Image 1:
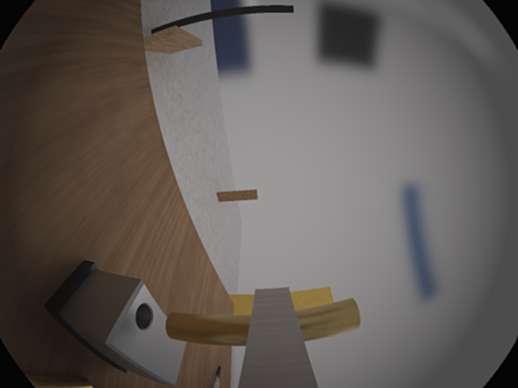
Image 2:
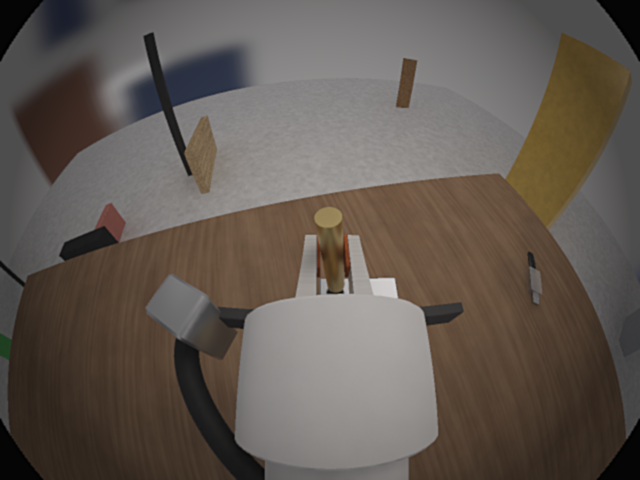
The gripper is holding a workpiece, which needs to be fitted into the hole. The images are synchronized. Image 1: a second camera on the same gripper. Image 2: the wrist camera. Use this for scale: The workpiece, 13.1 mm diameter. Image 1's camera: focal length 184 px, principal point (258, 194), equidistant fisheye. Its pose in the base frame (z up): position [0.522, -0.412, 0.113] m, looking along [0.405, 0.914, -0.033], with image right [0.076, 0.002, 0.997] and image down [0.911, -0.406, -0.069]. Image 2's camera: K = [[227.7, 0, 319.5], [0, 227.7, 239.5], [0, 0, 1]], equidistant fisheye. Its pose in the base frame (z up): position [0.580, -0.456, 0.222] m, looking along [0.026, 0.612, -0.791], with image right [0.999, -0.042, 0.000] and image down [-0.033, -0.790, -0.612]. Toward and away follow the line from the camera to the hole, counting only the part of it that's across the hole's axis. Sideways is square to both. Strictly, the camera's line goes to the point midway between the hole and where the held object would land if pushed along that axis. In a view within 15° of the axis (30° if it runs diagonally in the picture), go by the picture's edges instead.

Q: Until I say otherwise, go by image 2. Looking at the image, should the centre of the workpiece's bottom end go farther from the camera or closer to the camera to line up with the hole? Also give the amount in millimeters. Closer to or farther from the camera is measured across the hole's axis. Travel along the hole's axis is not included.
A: 2 mm farther
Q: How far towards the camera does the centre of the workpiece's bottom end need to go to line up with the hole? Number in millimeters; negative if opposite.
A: -2
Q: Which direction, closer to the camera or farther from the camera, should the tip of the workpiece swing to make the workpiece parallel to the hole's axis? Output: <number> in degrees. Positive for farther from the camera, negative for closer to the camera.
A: -2.0
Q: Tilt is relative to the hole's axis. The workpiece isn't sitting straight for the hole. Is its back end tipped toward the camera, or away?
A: Toward
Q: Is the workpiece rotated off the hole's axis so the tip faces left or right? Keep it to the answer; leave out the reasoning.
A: Right
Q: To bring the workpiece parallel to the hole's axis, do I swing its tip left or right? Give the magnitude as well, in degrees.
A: 5.9 deg left
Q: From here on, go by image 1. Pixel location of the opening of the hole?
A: (144, 317)
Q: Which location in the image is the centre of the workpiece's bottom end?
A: (174, 325)
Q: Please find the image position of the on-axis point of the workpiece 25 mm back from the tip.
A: (228, 330)
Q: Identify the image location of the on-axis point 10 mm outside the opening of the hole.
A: (161, 321)
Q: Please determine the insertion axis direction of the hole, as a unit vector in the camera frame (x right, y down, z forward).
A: [-1.00, 0.07, 0.03]
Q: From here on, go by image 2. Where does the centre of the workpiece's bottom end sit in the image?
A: (335, 284)
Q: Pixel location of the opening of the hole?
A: (335, 292)
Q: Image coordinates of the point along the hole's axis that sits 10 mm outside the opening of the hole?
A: (336, 286)
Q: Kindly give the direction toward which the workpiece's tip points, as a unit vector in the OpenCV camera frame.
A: [0.11, 0.59, 0.80]
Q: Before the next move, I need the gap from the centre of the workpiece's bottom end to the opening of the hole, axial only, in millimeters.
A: 17
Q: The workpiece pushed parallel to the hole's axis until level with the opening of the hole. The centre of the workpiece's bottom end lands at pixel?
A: (334, 293)
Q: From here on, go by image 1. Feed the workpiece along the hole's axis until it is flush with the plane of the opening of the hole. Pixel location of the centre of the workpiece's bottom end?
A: (143, 318)
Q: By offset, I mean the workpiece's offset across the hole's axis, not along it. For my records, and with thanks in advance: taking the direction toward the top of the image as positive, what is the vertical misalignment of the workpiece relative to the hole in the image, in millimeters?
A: -1 mm
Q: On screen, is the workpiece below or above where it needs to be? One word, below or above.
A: below
